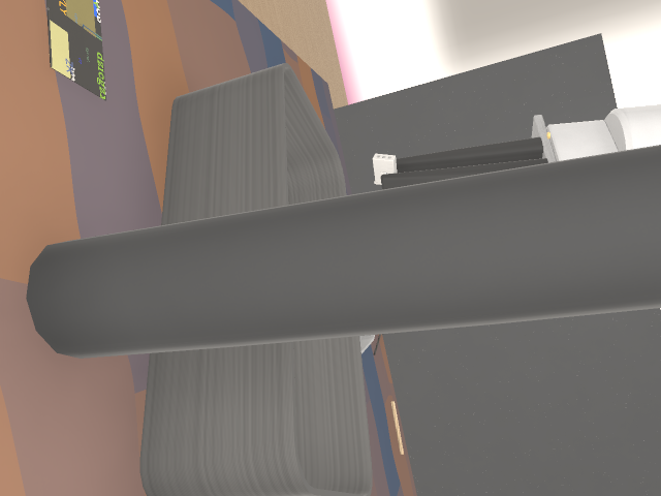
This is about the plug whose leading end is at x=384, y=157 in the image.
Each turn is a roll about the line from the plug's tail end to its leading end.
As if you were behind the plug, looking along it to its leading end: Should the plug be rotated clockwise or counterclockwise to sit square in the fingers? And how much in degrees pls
16° clockwise
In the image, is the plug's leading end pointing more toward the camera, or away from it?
toward
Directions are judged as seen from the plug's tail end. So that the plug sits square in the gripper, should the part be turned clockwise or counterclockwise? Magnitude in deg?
16° clockwise
